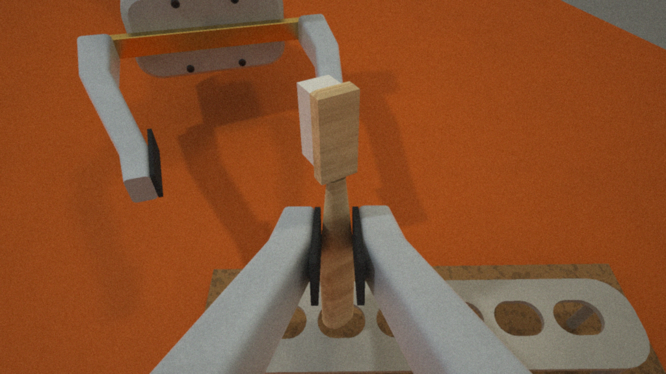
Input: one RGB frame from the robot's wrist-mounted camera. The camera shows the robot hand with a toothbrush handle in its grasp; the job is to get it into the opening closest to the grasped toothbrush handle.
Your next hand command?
Tilt the toothbrush handle's back end 10.1° towards the camera, pivoting on its lower end. Twist it 29.7° clockwise, as seen from its back end. Then push it straight in.

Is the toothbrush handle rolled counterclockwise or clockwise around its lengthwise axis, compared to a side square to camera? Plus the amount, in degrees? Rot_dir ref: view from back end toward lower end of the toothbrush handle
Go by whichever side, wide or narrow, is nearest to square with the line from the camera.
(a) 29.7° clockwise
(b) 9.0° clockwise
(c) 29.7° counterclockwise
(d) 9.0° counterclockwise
c

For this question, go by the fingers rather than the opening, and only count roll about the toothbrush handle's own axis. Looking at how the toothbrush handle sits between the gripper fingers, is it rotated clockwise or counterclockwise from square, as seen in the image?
Counterclockwise

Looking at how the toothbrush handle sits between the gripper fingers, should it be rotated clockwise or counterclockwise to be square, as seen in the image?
Clockwise

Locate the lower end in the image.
(337, 322)

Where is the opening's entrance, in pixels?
(341, 320)

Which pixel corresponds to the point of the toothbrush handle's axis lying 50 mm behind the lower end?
(336, 230)

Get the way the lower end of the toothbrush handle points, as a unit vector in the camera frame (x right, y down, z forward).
[0.02, 0.77, 0.64]

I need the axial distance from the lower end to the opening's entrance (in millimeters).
2 mm

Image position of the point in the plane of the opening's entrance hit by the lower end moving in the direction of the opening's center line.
(337, 324)

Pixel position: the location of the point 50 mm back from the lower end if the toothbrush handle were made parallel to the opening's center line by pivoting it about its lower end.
(335, 254)
